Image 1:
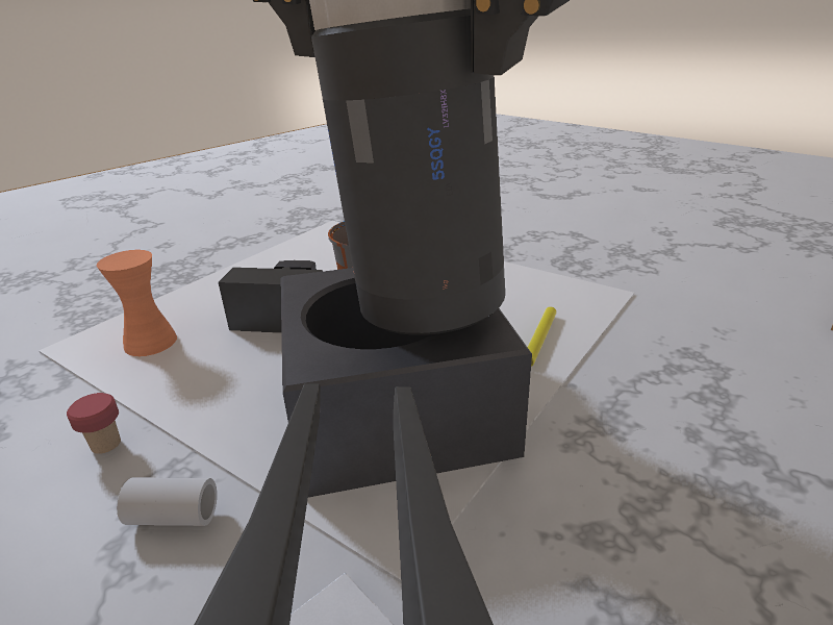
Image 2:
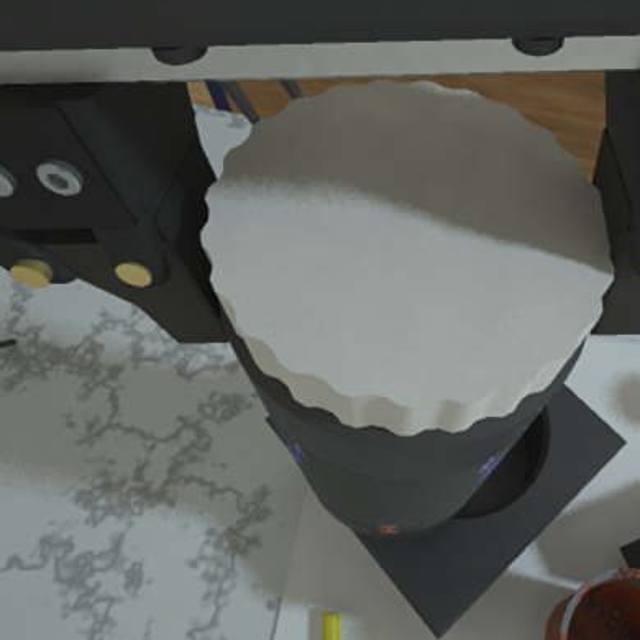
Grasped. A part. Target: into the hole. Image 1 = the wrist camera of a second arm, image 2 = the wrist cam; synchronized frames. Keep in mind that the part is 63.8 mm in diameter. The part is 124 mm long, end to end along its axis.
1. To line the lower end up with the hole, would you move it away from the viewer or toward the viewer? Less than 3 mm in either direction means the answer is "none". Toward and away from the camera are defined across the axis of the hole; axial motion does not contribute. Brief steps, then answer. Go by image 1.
Image 1: lower end at (432, 301), hole at (377, 307)
Image 2: lower end at (396, 445), hole at (459, 424)
Let g be the gap along the axis, d the offset away from image 1's camera, and s the offset to the right in image 1
s ≈ 24.6 mm
In image 1 it looks 0.7 mm out along the axis: 0.88 g + 0.48 d - 0.03 s = 0.7
In image 2 it looks -10.5 mm out along the axis: 0.32 g - 0.73 d - 0.61 s = -10.5
Solving: g = 4.0 mm, d = -4.4 mm
So: away
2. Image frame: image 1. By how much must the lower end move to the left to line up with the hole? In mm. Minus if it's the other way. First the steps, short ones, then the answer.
Lower end at (432, 301), hole at (377, 307)
Gap along the axis ≈ 3.9 mm
Pushed straight in, it lands at (432, 309)
Its miss has a component of 54.9 px to the right
Scale that way ≈ 2.23 px/mm
Offset = 54.9 / 2.23 = 24.6 mm
So: 24.6
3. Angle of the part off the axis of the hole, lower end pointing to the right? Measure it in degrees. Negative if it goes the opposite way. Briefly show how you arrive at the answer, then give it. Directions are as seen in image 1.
Lower end at (432, 301)
50 mm back along its center line: (419, 190)
If it were straight, that would be at (430, 191)
The difference has a component of 10.0 px to the left
At about 2.49 px/mm, that's 10.0 / 2.49 = 4.0 mm
Its back end leans asin(4.0 / 50) = 5° that way, so its lower end points to the right
So: 5
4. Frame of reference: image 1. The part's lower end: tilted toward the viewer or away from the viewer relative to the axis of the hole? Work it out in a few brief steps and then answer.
If it were straight, the part would be seen about 62° from end-on
It's seen about 65° from end-on
Its back end leans 65 - 62 = 3° away from the viewer, so its lower end points toward the viewer
So: toward
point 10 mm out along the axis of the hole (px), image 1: (376, 287)
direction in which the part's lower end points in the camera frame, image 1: [0.12, 0.89, 0.44]
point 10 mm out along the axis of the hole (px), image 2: (460, 415)
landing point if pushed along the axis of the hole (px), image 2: (396, 448)
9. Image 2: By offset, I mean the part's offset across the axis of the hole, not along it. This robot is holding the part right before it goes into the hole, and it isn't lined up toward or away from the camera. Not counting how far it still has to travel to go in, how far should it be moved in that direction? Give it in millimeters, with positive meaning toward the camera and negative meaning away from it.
-8.1 mm
